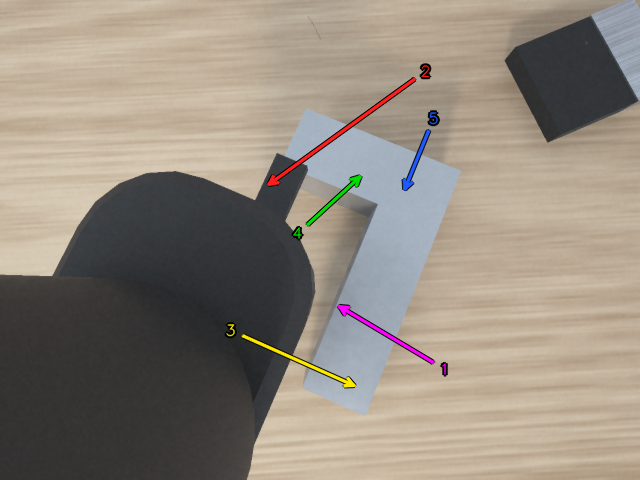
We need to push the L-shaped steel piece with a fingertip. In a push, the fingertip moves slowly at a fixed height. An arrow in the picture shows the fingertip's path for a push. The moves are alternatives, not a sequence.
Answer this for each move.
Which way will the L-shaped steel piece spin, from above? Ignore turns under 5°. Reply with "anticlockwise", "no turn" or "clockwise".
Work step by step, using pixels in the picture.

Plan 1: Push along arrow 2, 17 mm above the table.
Center of mass: (366, 243)
Path: (414, 79) to (269, 184)
Looking along the push, its line passes 53 mm right of the center of mass.
Pushing on the right turns it counterclockwise.
Answer: anticlockwise

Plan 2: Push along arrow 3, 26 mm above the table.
Center of mass: (366, 243)
Path: (243, 336) to (353, 385)
Looking along the push, its line passes 62 mm right of the center of mass.
Pushing on the right turns it counterclockwise.
Answer: anticlockwise
